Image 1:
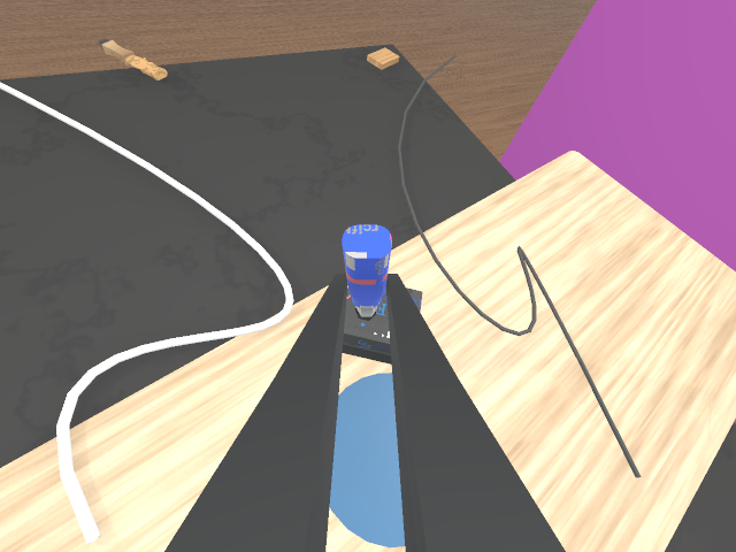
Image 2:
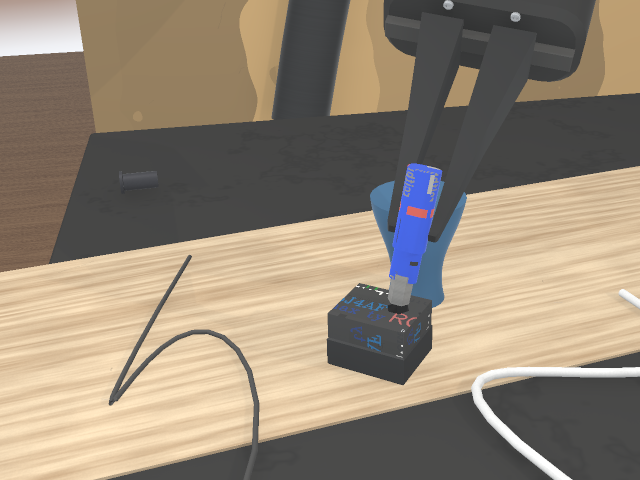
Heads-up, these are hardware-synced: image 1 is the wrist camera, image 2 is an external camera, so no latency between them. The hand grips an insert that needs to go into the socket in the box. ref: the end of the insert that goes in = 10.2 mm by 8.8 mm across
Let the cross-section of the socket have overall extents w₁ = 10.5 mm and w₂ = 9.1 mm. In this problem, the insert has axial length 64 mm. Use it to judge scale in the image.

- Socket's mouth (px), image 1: (365, 311)
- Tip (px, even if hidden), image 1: (366, 308)
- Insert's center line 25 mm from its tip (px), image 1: (366, 288)
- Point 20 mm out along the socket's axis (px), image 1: (372, 292)
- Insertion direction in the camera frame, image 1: [-0.15, 0.49, 0.86]
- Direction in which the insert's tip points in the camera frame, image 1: [0.00, 0.39, 0.92]
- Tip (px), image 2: (398, 301)
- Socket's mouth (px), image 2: (398, 308)
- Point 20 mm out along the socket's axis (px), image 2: (398, 269)
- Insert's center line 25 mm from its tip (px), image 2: (408, 251)
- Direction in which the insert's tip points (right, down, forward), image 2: [-0.15, 0.92, 0.36]
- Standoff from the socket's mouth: 4 mm
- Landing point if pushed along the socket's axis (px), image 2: (398, 308)
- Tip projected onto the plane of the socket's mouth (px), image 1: (365, 311)
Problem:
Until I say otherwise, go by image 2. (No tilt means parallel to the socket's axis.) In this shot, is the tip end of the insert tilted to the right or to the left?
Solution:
It's tilted to the left.
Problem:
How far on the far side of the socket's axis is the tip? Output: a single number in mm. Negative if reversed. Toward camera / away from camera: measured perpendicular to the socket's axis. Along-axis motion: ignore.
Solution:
0
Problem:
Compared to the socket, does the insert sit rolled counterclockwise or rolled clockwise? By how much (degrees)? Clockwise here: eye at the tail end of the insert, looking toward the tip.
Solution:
11 degrees counterclockwise
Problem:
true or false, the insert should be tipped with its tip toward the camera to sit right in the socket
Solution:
false
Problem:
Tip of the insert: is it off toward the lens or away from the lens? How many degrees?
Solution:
Toward the lens, 5°
